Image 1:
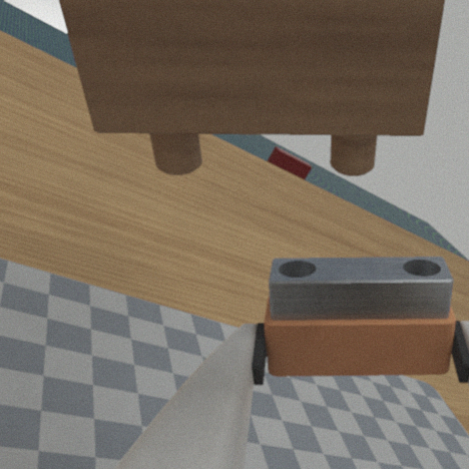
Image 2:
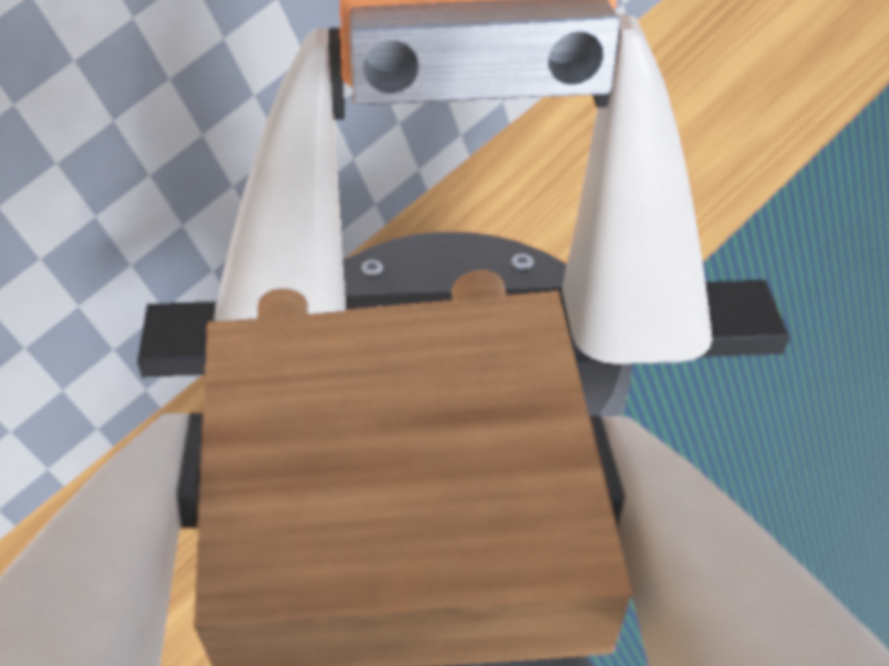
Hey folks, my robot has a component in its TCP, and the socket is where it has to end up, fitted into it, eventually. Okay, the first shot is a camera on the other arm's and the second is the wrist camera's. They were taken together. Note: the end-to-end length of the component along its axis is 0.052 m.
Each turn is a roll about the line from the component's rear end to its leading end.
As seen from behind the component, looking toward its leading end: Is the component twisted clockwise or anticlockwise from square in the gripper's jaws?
Anticlockwise

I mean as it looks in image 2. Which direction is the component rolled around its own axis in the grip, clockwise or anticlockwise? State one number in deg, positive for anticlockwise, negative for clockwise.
5

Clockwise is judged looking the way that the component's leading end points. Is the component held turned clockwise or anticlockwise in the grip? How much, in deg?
Anticlockwise, 5°

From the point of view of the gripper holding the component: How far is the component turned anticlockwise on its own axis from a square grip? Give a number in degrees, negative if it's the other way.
5

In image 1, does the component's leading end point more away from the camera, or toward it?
Away
